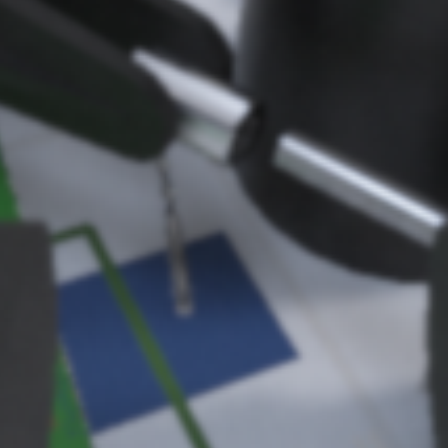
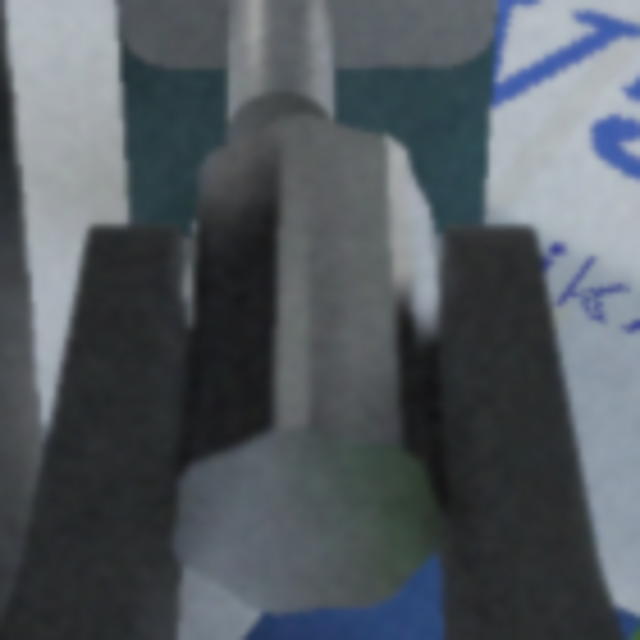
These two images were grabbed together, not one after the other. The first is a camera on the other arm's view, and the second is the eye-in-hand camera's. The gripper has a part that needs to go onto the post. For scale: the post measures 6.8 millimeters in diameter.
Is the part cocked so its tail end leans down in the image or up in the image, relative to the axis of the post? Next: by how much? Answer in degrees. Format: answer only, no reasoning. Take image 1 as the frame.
1 degree down
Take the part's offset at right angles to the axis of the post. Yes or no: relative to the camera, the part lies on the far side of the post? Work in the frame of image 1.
No
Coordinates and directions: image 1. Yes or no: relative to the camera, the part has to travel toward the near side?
No
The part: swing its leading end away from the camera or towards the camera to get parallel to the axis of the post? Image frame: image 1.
Away
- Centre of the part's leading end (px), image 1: [246, 135]
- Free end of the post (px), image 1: [284, 147]
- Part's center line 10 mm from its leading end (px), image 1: [200, 111]
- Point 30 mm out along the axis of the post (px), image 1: [146, 74]
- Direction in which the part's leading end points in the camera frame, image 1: [0.84, 0.40, -0.37]
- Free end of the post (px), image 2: [281, 135]
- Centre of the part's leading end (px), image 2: [309, 204]
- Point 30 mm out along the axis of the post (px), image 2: [283, 495]
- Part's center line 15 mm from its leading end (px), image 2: [309, 391]
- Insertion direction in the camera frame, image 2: [-0.02, -0.53, 0.84]
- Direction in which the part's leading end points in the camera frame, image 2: [0.00, -0.57, 0.82]
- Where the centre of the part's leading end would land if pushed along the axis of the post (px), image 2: [308, 134]
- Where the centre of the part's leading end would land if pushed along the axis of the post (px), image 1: [280, 152]
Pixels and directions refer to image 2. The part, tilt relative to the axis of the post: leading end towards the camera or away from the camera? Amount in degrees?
3 degrees towards
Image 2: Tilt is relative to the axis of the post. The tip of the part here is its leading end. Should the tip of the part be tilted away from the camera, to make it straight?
Yes
